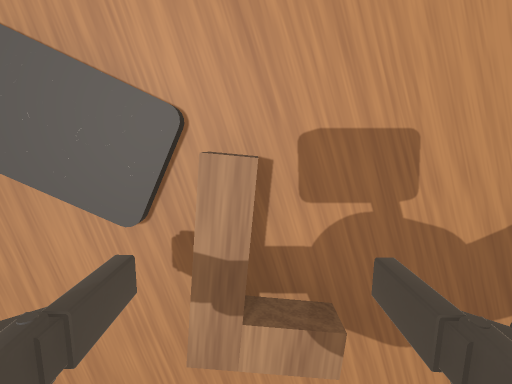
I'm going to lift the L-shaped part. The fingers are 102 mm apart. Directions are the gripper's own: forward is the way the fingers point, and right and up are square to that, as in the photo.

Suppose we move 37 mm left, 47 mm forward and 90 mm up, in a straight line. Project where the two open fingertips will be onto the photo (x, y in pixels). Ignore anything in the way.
(95, 80) and (281, 83)

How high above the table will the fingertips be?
2 mm

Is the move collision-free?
No

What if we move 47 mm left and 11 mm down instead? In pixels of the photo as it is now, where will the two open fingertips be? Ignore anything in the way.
(29, 296) and (262, 298)

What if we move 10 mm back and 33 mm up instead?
(120, 205) and (389, 207)

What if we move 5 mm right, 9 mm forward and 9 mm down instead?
(157, 283) and (374, 285)

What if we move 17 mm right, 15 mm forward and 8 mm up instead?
(183, 245) and (394, 247)

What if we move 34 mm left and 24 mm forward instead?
(90, 252) and (287, 254)
